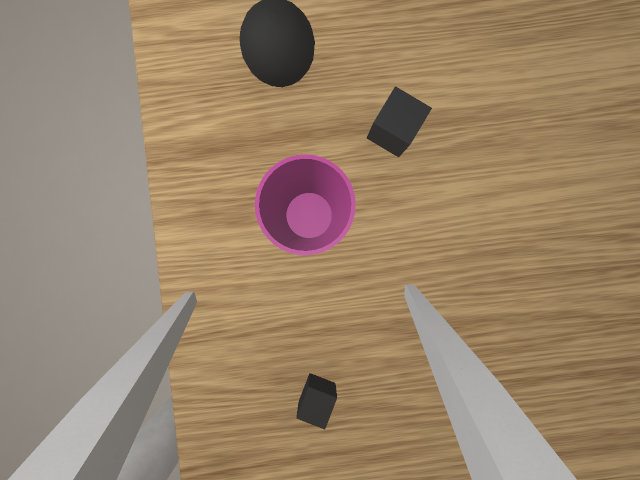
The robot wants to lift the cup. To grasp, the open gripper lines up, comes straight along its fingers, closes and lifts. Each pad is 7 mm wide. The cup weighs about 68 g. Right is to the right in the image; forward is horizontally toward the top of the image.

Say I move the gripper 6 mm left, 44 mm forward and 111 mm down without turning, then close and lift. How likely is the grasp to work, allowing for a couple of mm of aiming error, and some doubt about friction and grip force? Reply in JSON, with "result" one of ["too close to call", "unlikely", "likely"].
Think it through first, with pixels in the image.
Open fingertips: (243, 222) and (360, 218)
Their height above the table: 73 mm
Way in: clear.
The fingers overlap it by 23 mm from their tips.
Width at the pads: 72 mm
Once gripped, the pads press on it about 20° from head-on.
Weight: about 68 g
Center of mass: (307, 211)
The pads can hold that.
Answer: {"result": "likely"}

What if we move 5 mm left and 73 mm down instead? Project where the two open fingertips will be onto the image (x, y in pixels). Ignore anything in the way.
(230, 278) and (368, 273)

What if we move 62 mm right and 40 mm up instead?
(326, 316) and (617, 306)

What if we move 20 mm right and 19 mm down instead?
(247, 290) and (430, 283)

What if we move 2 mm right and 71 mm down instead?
(240, 279) and (379, 274)

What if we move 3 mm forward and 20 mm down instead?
(210, 283) and (394, 277)

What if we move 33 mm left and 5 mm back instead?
(127, 307) and (336, 300)

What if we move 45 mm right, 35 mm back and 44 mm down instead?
(296, 340) and (455, 334)

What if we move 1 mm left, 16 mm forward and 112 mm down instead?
(248, 254) and (365, 250)
